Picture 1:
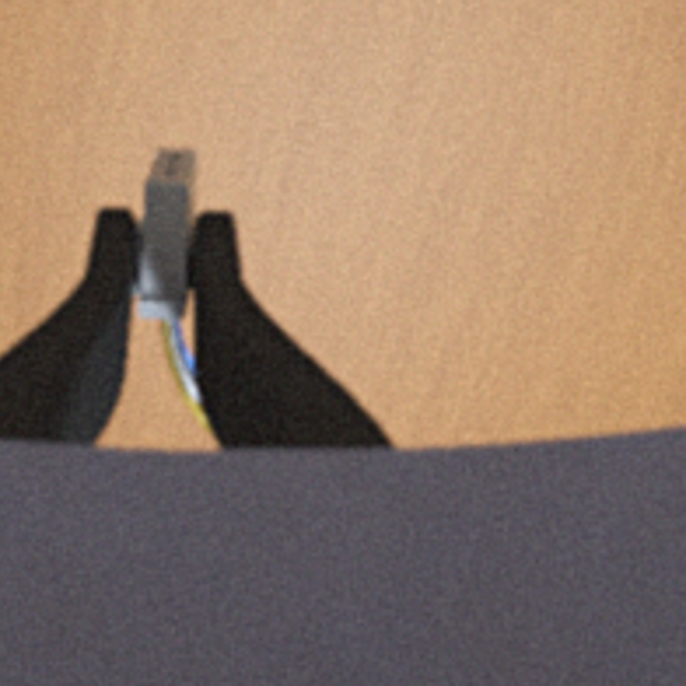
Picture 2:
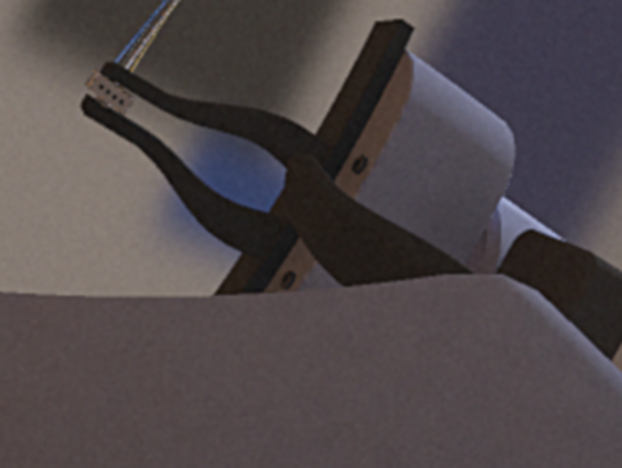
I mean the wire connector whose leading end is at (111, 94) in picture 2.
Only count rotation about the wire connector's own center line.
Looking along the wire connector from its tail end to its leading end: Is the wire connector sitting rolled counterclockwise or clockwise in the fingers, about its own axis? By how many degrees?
Counterclockwise, 6°
